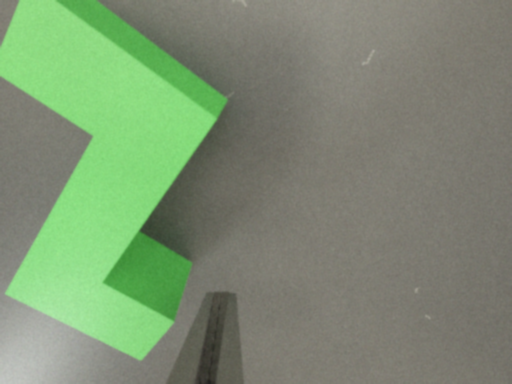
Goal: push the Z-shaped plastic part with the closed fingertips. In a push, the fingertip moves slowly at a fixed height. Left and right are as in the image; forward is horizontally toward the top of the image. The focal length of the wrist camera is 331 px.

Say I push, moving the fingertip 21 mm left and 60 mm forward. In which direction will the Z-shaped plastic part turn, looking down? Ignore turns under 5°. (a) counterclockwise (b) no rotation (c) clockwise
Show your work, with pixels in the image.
The push goes from [222, 303] to [138, 133].
In the image, it goes mostly up.
The center of mass is at [120, 193]. Projected to the push's height, it's at [110, 204].
The push's line passes right of the center of mass.
Pushing up, right of the center of mass, turns it counterclockwise.
Answer: a
